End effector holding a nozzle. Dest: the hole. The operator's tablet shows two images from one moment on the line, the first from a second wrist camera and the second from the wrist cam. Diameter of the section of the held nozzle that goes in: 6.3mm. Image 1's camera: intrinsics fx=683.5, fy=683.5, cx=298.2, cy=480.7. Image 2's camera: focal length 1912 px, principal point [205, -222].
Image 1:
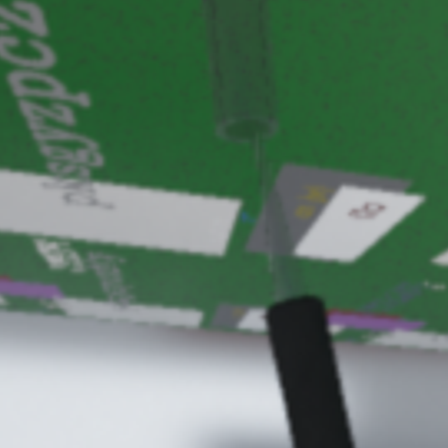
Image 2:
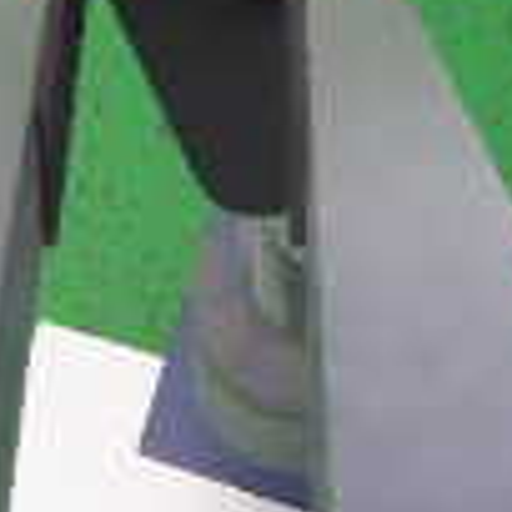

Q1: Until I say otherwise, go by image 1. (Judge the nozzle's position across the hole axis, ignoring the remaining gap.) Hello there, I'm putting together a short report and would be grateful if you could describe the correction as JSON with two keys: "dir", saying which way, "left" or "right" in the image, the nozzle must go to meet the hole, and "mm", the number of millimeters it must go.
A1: {"dir": "left", "mm": 1.6}
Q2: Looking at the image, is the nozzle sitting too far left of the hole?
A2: No
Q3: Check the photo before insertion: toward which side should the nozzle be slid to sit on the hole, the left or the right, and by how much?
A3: The left, 1.6 mm
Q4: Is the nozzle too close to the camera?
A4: Yes.
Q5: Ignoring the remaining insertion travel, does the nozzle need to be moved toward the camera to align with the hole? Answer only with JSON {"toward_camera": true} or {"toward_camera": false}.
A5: {"toward_camera": false}
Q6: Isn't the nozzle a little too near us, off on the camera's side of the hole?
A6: Yes
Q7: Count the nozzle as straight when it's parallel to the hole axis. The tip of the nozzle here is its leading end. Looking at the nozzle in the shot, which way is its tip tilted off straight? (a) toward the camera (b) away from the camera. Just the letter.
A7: b
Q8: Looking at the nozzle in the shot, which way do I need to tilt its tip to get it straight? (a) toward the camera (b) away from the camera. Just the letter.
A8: a
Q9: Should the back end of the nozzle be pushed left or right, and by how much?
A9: Left, 7°
